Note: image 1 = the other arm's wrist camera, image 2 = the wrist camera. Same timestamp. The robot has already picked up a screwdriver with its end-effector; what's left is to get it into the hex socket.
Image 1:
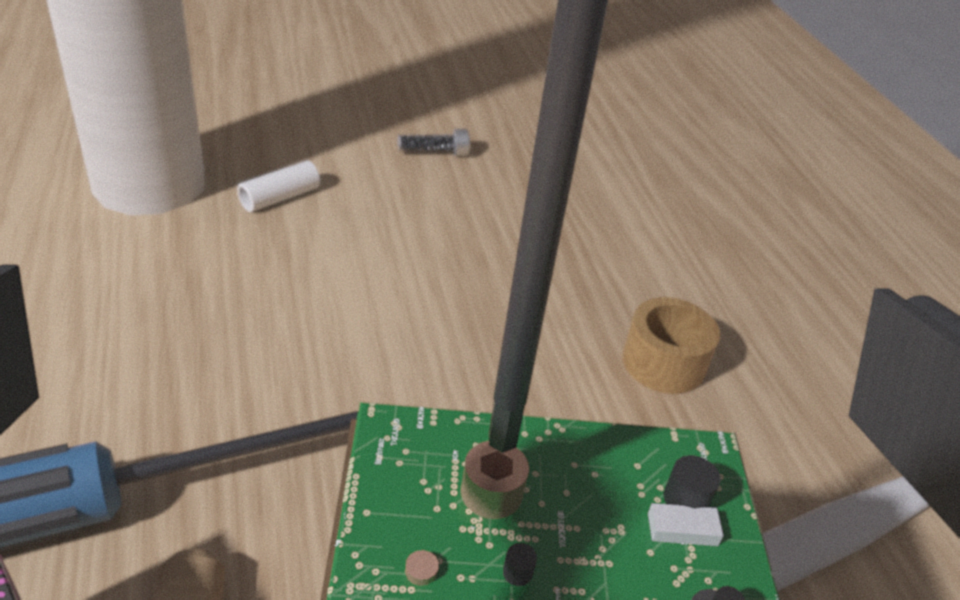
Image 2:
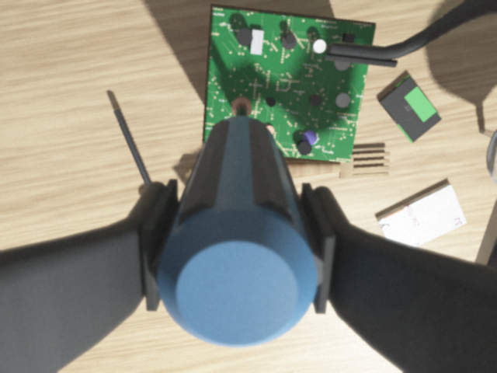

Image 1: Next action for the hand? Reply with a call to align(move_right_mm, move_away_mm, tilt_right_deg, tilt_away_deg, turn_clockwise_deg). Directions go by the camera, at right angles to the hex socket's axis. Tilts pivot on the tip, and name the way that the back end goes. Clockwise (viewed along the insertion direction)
align(-0.2, 0.0, 0, 0, 0)
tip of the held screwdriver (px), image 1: (502, 441)
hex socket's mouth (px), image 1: (496, 465)
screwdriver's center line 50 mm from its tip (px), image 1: (552, 169)
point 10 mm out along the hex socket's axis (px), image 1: (504, 425)
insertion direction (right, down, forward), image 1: [-0.10, 0.75, 0.65]
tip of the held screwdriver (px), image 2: (241, 110)
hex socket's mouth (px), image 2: (241, 108)
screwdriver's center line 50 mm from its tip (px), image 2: (241, 130)
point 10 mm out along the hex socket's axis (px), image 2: (241, 111)
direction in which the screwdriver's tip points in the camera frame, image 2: [-0.02, -0.34, 0.94]
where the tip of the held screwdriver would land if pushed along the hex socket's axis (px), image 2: (241, 108)
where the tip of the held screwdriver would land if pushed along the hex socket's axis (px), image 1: (497, 465)
